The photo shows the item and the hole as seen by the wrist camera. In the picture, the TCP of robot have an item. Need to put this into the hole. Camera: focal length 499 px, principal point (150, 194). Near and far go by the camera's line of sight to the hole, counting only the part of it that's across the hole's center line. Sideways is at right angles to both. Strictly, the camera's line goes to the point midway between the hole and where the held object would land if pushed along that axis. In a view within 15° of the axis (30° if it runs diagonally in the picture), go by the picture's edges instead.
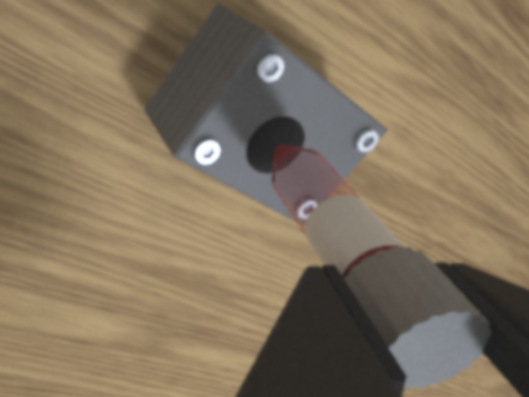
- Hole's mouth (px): (275, 145)
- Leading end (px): (281, 150)
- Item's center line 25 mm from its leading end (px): (325, 207)
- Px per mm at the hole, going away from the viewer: 3.1
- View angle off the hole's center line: 40.2°
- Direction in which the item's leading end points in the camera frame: [-0.13, -0.53, 0.84]
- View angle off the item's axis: 35.2°
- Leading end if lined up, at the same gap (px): (281, 151)
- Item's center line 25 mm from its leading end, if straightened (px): (339, 207)
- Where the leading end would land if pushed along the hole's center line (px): (275, 145)

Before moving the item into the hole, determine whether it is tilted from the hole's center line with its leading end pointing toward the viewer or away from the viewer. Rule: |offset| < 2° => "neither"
Away

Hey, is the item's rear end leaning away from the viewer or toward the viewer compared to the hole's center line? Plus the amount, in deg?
Toward, 6.1°
